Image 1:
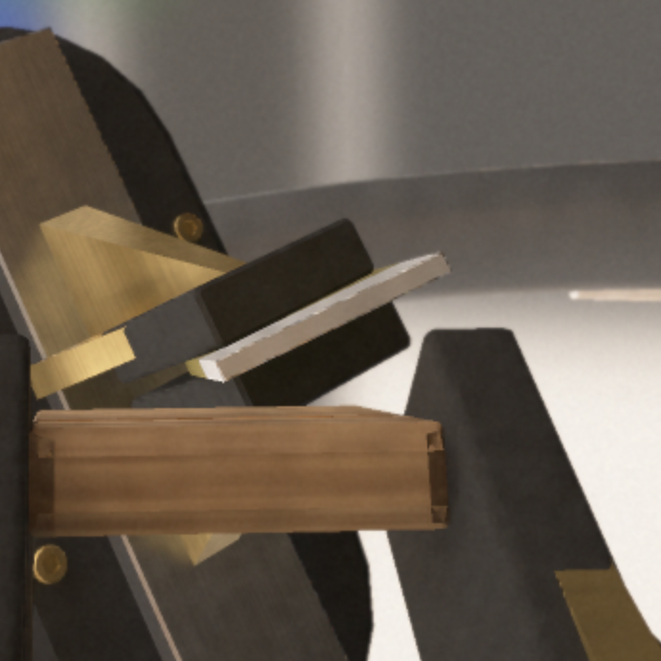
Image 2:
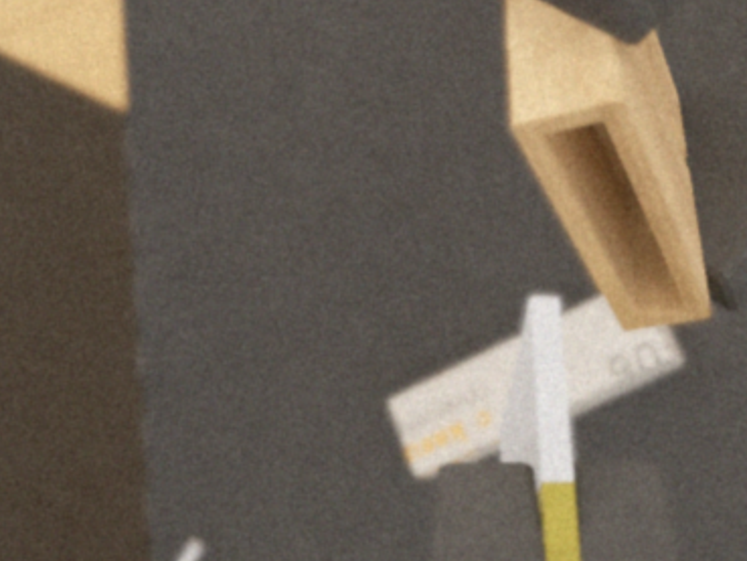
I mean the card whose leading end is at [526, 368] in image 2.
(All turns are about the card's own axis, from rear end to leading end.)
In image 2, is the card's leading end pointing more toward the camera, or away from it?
away
